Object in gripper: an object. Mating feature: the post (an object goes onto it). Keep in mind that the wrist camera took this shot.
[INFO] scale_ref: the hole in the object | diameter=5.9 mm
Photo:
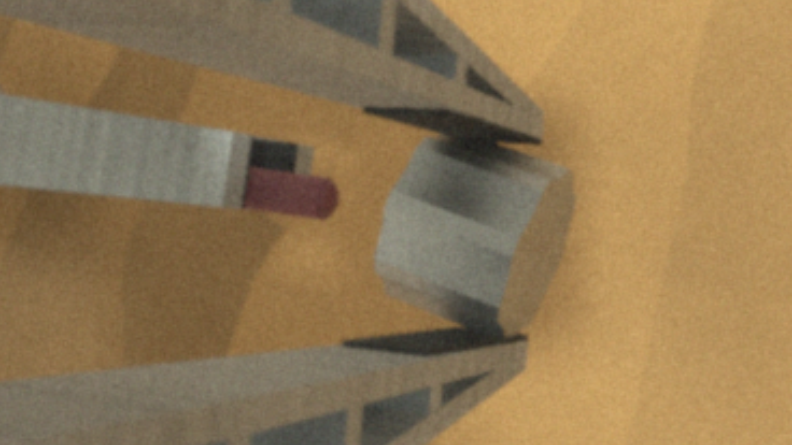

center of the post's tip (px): (331, 199)
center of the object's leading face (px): (419, 210)
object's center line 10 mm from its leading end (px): (491, 238)
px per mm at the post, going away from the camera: 3.7
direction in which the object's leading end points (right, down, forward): [-0.89, -0.31, 0.33]
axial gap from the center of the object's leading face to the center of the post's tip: 14.6 mm
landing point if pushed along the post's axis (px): (316, 196)
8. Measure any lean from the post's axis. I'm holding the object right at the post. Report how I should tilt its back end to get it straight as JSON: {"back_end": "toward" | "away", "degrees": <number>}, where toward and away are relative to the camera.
{"back_end": "toward", "degrees": 3.0}
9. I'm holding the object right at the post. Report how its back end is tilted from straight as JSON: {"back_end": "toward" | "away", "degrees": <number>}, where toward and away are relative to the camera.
{"back_end": "away", "degrees": 3.0}
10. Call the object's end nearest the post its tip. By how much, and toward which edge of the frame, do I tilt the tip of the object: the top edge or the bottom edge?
12.1° toward the bottom edge
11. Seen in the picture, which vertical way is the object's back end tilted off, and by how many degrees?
Down, 12.1°
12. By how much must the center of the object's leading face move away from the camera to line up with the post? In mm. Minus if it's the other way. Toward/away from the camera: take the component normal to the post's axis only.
4.1
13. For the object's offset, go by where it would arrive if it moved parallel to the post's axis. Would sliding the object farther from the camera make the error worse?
No
